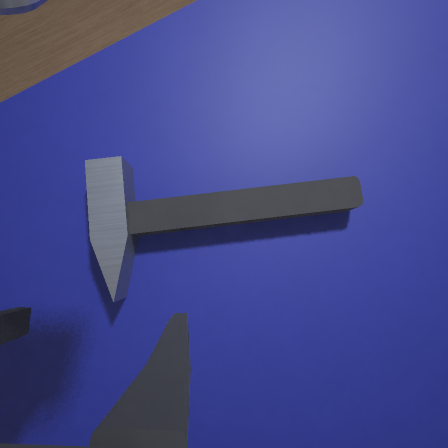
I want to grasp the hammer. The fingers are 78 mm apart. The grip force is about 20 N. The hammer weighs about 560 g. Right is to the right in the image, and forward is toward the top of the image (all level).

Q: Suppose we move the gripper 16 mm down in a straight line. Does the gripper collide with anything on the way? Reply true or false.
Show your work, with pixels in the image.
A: Path of the gripper's tip: [101, 323] to [112, 317]
Height above the table: 76 mm to 60 mm
Nothing is in the way.
Answer: false
